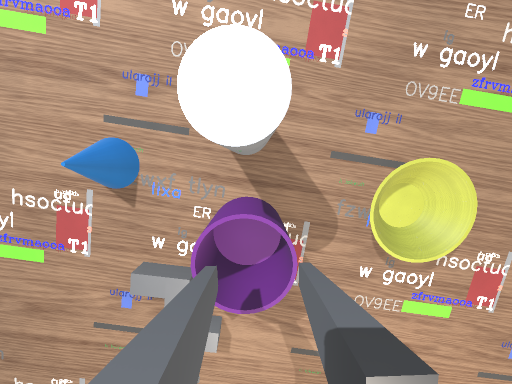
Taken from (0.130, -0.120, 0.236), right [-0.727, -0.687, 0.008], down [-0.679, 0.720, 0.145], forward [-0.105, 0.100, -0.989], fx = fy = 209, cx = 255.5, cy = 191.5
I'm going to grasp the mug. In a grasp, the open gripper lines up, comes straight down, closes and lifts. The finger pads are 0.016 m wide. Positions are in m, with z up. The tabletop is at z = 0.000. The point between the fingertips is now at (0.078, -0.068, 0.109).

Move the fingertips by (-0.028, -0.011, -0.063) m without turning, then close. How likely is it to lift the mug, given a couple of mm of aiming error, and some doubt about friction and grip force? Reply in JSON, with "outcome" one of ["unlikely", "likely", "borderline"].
{"outcome": "likely"}

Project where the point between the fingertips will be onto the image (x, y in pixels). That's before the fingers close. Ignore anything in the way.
(286, 250)

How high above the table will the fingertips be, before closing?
0.047 m

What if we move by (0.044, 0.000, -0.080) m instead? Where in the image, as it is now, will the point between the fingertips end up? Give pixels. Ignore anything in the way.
(225, 204)

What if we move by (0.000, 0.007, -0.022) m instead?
(251, 266)

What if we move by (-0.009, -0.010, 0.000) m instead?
(279, 273)

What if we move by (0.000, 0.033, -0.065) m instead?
(233, 262)
